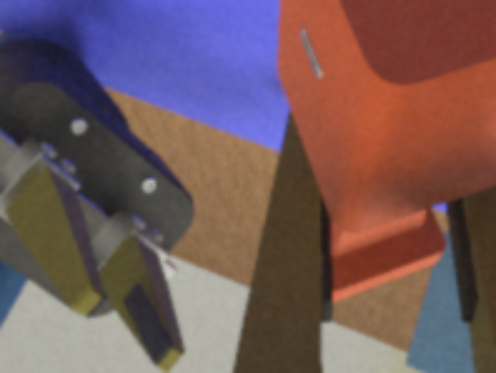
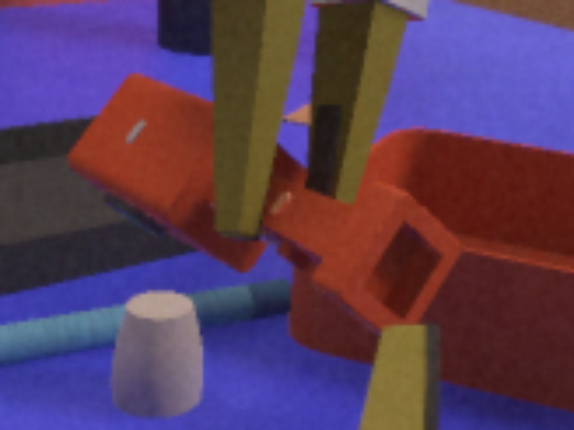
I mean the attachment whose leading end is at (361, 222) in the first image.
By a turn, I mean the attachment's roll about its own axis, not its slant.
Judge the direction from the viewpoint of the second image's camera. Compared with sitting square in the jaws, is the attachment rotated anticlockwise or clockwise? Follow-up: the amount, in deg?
Clockwise, 20 deg
